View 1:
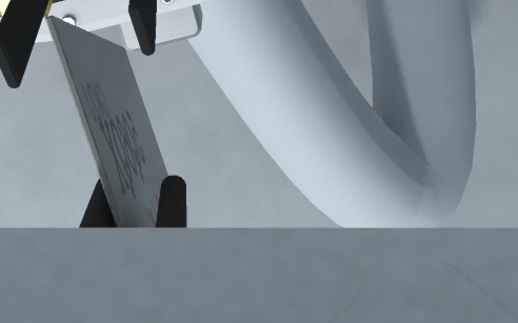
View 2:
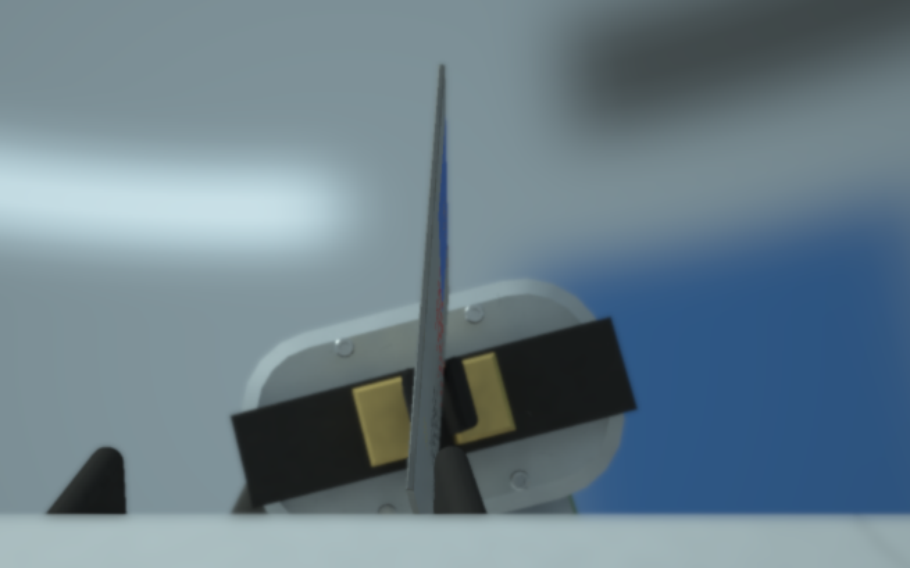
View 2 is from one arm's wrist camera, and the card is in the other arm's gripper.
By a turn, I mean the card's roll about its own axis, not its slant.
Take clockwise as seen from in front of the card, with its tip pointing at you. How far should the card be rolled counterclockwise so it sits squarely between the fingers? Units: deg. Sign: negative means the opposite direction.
19
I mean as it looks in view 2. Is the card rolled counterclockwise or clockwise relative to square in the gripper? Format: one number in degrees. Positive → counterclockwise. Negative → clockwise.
-19
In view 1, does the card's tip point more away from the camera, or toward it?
Away
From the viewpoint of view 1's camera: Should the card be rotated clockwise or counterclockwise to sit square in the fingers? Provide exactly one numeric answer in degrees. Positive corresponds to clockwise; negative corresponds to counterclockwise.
19
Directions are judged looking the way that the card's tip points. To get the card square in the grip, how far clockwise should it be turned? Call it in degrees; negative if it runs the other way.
19
